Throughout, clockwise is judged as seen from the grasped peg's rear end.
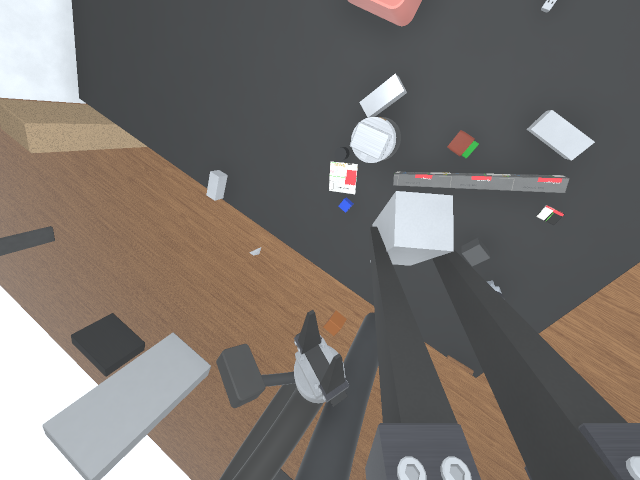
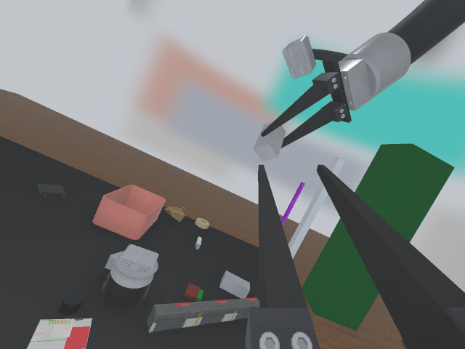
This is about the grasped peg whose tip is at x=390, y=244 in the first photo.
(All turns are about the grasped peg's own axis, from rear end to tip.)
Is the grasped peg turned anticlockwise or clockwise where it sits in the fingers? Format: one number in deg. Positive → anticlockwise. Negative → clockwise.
-5
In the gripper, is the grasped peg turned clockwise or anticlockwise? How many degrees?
clockwise, 5°
